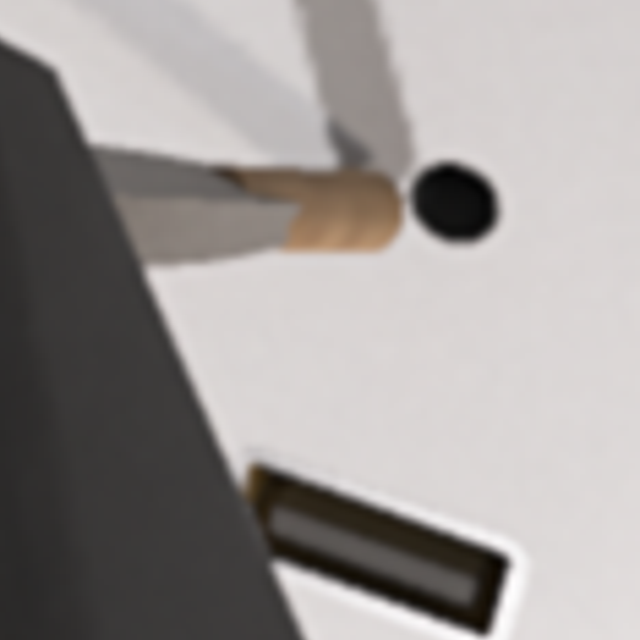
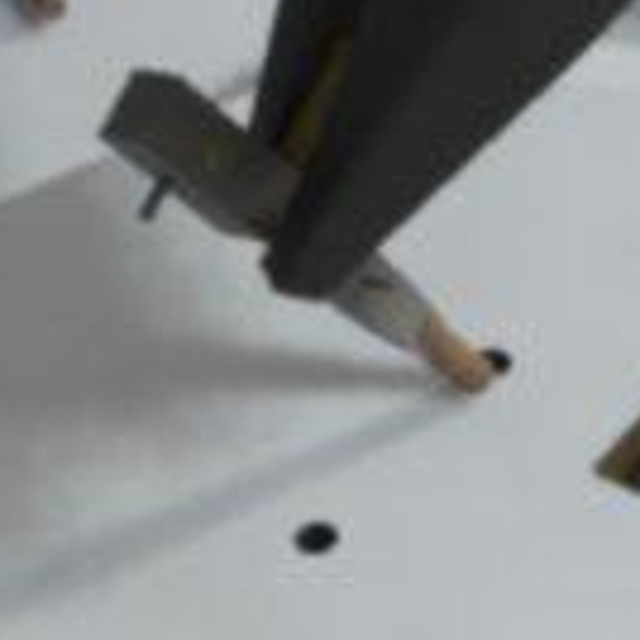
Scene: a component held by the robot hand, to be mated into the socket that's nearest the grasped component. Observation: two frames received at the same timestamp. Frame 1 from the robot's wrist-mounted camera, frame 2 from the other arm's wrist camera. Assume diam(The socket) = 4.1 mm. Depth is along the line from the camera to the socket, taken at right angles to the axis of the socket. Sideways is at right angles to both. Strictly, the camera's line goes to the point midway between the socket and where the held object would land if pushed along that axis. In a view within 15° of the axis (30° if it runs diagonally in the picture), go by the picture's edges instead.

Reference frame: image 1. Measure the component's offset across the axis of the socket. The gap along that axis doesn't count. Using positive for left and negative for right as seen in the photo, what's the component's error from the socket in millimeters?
+3 mm
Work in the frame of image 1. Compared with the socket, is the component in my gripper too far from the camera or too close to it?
It's too far from the camera.
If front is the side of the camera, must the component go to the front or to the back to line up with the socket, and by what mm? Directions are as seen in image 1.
To the front, 2 mm.
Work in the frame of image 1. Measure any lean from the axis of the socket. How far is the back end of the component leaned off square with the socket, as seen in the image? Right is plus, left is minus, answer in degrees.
-30.6°
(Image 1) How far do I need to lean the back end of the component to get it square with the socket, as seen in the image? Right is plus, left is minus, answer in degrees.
30.6°
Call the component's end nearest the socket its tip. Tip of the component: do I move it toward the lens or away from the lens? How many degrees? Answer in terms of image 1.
Toward the lens, 10.9°
